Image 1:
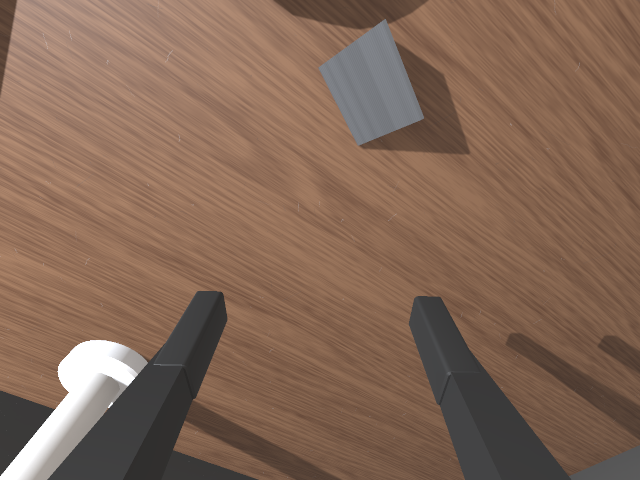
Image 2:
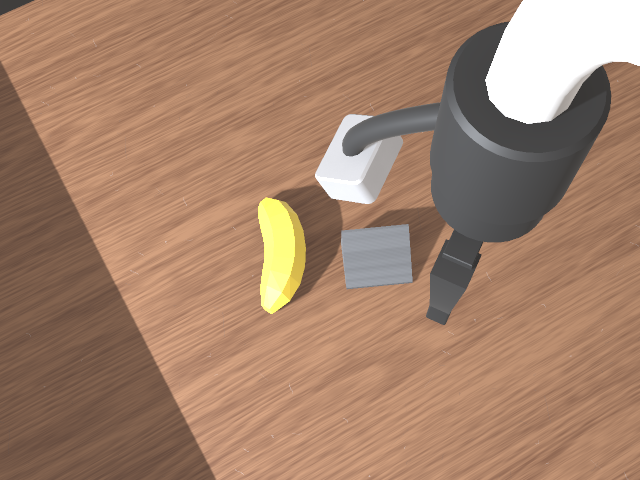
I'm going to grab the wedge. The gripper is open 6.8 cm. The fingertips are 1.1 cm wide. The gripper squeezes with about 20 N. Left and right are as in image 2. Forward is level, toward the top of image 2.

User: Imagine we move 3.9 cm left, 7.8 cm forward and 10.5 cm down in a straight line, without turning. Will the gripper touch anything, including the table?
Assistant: No.
